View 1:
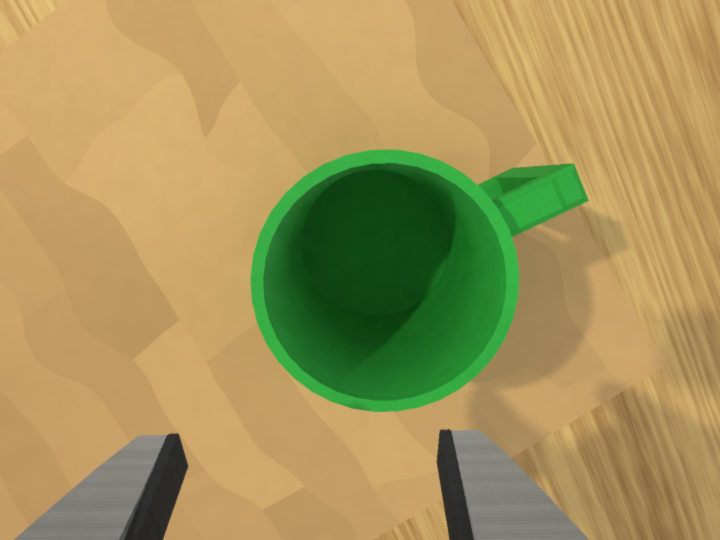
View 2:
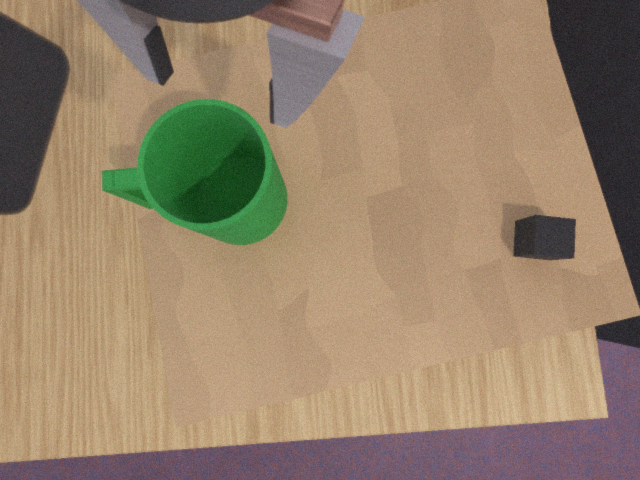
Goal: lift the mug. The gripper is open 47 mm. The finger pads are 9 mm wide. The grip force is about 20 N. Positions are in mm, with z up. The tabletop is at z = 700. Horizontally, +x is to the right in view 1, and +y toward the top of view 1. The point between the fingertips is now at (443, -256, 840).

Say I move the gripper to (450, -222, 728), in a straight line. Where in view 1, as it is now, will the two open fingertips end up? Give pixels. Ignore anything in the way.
(294, 216) and (412, 214)

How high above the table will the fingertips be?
28 mm

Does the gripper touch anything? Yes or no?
Yes

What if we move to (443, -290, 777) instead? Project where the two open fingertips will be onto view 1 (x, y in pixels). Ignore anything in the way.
(259, 437) and (404, 435)

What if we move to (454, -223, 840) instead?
(234, 273) and (505, 268)

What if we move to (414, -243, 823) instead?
(74, 347) and (291, 343)

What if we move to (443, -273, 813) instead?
(227, 450) and (417, 448)

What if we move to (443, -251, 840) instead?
(182, 422) and (438, 417)

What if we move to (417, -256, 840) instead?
(44, 448) and (297, 444)

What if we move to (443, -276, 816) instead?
(225, 468) and (419, 465)
